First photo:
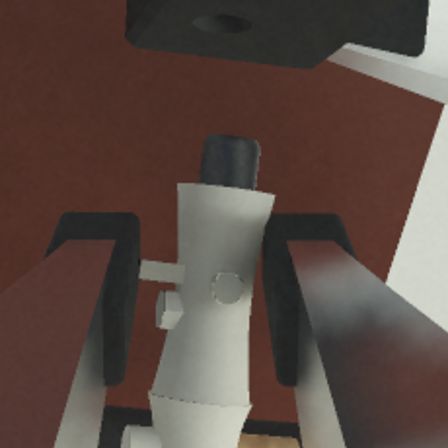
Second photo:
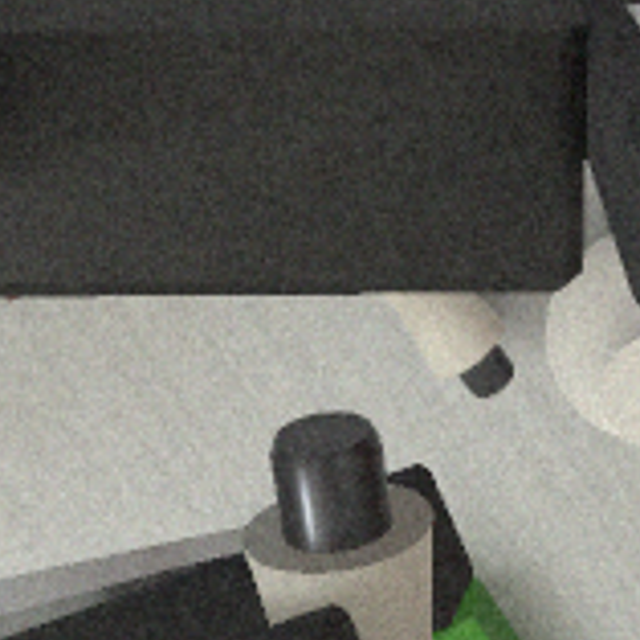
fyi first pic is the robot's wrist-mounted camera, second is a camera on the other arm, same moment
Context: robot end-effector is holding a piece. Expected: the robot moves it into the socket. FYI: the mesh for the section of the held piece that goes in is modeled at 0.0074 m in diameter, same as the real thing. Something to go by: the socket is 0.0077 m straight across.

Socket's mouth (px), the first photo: (222, 24)
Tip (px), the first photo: (232, 138)
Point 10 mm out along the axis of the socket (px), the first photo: (219, 99)
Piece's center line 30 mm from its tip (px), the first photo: (203, 368)
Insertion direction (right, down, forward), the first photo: [0.04, -0.99, 0.13]
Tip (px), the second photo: (323, 432)
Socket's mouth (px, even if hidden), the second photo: (301, 206)
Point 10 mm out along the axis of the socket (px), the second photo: (302, 352)
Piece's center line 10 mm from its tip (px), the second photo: (344, 570)
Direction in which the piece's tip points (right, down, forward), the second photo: [-0.14, -0.95, -0.26]
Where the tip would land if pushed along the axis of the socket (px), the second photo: (322, 217)
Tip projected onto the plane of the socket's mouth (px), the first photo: (237, 29)
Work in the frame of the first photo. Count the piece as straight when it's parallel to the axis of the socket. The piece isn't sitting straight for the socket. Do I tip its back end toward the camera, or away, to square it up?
Toward
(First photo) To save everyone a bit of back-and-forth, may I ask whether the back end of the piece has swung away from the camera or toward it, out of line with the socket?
Away
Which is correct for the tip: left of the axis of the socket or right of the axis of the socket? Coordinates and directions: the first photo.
Right
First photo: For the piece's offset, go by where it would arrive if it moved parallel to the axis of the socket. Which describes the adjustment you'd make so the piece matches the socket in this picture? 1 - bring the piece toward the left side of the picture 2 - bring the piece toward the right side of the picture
1
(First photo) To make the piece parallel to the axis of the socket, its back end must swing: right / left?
Right
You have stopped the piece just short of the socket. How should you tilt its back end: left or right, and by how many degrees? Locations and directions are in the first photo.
Right, 5°
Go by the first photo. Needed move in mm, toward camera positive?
1.9 mm
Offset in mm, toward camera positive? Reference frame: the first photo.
-1.9 mm
